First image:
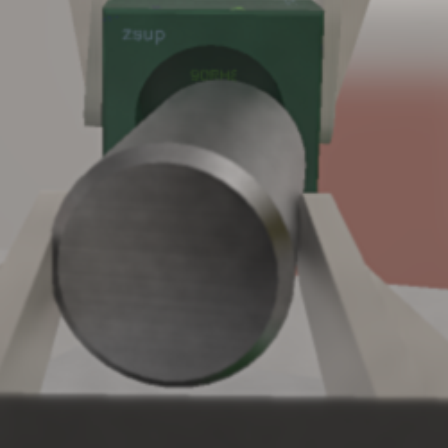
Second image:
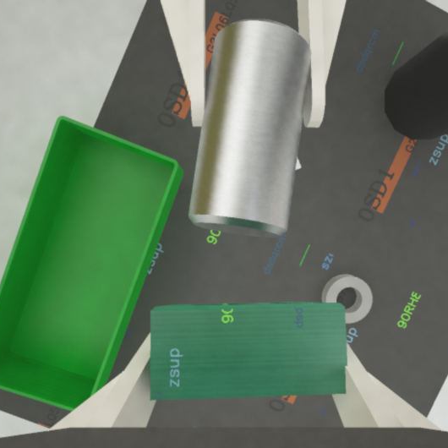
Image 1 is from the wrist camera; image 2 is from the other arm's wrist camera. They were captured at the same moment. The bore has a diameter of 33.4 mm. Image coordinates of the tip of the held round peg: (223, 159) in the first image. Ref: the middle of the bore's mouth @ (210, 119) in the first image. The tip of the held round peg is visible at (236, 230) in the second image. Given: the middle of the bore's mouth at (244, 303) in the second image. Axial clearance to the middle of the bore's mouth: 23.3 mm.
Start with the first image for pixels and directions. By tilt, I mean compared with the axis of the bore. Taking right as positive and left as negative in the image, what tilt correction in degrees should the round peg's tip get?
-8°
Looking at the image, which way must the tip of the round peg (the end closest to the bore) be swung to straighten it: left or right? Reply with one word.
left
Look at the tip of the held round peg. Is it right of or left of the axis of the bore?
right
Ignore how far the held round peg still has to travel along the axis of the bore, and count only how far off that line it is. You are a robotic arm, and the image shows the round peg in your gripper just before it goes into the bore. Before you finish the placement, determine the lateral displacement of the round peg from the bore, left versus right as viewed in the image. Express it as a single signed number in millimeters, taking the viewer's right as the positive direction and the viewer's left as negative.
+1.8 mm
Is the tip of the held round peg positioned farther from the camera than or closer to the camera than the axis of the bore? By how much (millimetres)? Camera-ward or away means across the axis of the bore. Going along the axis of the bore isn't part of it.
farther, 1.9 mm
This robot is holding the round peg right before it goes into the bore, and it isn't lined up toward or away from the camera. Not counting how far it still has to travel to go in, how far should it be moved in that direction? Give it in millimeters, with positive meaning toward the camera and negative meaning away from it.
+1.9 mm
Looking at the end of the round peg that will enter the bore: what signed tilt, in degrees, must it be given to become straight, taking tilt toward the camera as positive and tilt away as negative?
6°
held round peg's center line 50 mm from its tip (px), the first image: (180, 243)
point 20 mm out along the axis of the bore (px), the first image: (212, 146)
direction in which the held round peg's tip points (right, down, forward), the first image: [0.16, -0.08, 0.98]
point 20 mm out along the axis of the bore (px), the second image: (243, 239)
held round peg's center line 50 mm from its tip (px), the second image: (258, 78)
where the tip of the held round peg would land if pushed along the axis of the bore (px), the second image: (238, 303)
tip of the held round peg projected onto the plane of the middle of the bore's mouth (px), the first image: (218, 126)
